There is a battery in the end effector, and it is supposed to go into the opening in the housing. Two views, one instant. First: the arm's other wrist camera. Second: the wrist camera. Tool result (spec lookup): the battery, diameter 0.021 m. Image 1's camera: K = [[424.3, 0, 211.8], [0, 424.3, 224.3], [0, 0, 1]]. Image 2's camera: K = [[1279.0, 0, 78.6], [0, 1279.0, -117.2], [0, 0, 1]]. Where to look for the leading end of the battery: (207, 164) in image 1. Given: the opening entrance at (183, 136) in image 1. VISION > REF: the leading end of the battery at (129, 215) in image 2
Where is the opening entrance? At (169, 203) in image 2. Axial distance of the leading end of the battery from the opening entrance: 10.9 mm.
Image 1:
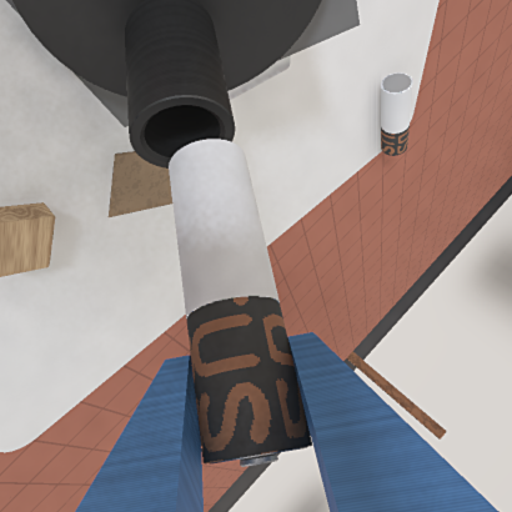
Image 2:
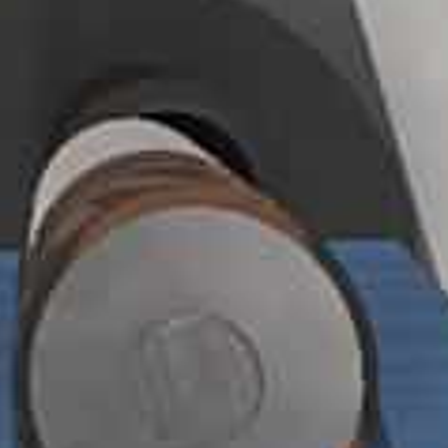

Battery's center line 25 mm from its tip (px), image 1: (221, 246)
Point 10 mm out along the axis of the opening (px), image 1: (186, 164)
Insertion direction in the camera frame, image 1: [-0.13, -0.86, 0.50]
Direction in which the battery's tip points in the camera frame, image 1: [-0.14, -0.86, 0.49]
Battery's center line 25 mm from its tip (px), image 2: (144, 251)
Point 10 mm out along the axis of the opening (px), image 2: (178, 216)
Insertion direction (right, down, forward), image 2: [-0.03, 0.11, 0.99]
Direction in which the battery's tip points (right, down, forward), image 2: [-0.02, 0.13, 0.99]
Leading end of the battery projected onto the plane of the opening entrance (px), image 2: (123, 201)
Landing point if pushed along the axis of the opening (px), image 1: (202, 133)
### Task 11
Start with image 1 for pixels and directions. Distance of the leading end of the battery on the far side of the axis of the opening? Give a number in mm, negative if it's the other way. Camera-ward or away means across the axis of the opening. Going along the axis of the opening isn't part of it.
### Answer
-0.2
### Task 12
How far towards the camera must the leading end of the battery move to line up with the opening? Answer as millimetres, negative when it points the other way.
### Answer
-0.2
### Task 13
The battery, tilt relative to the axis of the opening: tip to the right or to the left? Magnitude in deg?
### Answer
1 degree left
